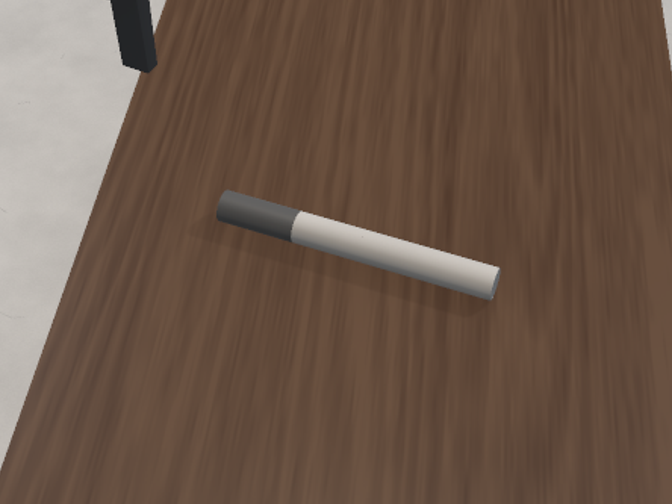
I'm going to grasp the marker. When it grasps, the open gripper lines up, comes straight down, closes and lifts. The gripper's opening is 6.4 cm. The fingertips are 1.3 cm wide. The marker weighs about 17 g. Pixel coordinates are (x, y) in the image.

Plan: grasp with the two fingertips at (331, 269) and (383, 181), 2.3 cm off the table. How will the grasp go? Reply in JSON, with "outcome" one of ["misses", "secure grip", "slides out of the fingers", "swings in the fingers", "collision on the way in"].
{"outcome": "misses"}
